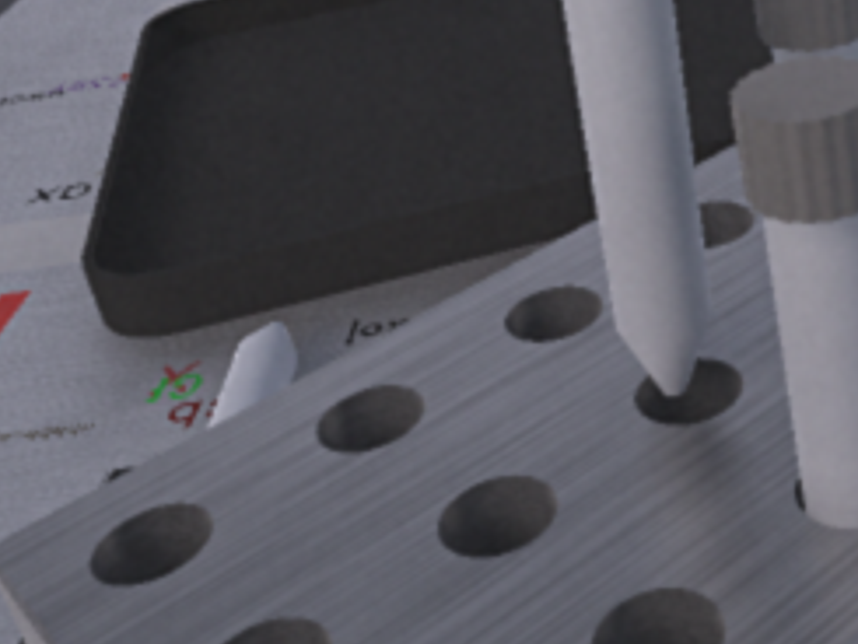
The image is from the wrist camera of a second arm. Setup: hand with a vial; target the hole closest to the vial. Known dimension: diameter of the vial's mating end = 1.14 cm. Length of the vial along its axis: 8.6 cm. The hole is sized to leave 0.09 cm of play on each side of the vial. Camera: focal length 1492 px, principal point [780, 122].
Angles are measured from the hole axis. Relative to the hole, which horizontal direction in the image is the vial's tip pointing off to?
Left
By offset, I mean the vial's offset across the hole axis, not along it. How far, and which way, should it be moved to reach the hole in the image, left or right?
2 mm right
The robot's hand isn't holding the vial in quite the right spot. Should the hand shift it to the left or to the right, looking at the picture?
It should shift it to the right.
